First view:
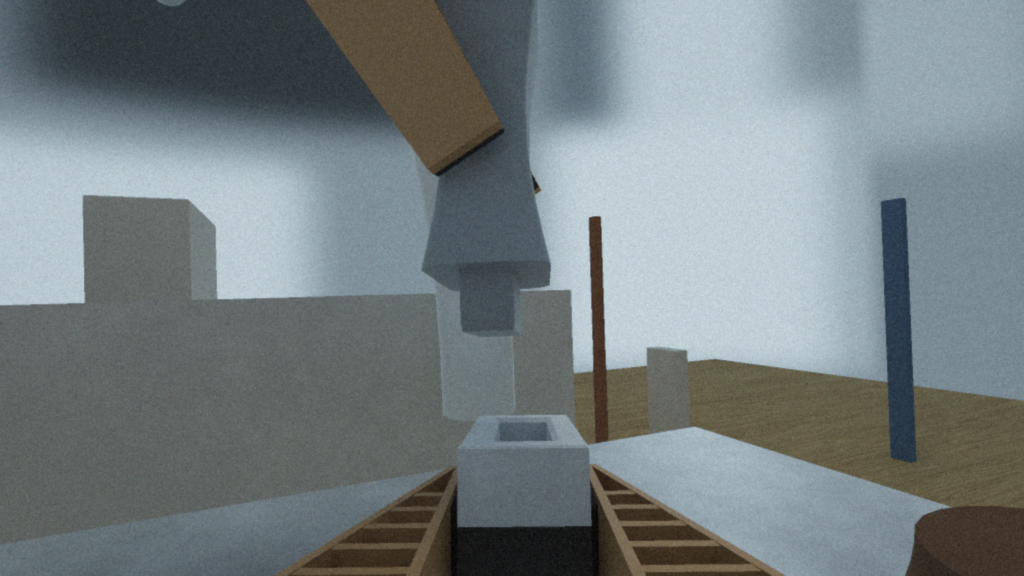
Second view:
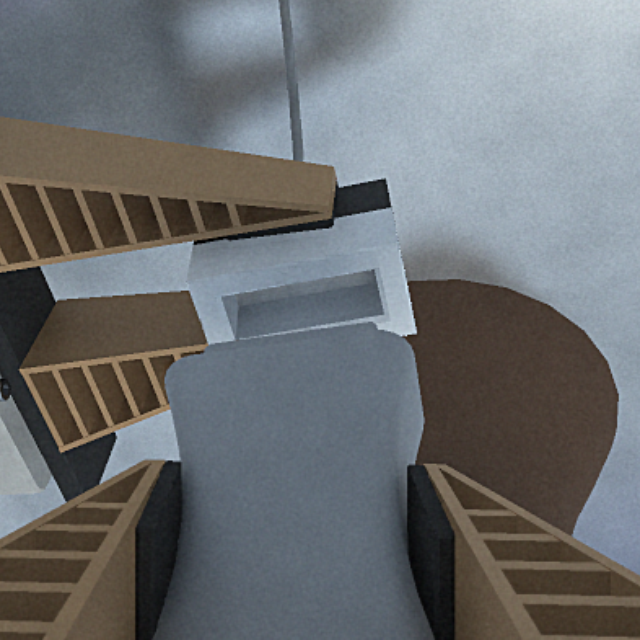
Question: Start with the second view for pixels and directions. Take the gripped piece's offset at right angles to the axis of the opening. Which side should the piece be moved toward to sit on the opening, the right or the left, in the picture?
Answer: right
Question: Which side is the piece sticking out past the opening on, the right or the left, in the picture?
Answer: left
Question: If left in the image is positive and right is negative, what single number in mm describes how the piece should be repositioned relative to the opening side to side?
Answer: -1.4 mm
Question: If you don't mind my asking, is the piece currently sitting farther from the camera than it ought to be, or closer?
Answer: closer
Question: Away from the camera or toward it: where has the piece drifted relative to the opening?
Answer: Toward it
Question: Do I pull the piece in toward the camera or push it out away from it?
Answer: Push it out away from the camera, 5.1 mm.
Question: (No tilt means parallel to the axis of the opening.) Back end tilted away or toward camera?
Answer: toward
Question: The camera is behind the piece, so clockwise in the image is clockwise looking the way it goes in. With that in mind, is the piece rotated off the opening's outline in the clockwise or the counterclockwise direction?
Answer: It's rotated off in the clockwise direction.
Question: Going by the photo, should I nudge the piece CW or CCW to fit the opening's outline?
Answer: Nudge it 3° CCW.
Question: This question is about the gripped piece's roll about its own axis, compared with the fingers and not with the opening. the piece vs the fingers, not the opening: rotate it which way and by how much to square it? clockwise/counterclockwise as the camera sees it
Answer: clockwise, 10°
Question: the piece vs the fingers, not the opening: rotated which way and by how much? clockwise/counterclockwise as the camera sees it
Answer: counterclockwise, 10°
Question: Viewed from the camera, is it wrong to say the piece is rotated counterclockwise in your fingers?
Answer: No
